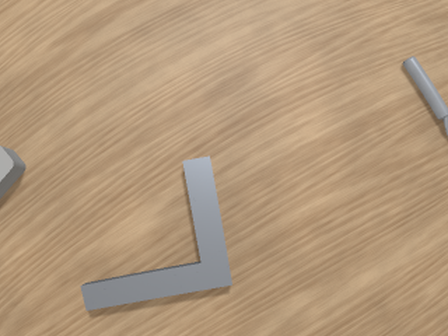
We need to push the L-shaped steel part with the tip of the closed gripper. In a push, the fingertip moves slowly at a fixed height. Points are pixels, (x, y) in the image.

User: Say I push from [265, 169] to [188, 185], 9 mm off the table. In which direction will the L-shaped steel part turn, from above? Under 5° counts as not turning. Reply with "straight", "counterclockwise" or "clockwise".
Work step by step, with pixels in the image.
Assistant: In the image, it goes mostly left.
The center of mass is at [175, 254].
The push's line passes above the center of mass.
Pushing left, above the center of mass, turns it counterclockwise.
Answer: counterclockwise
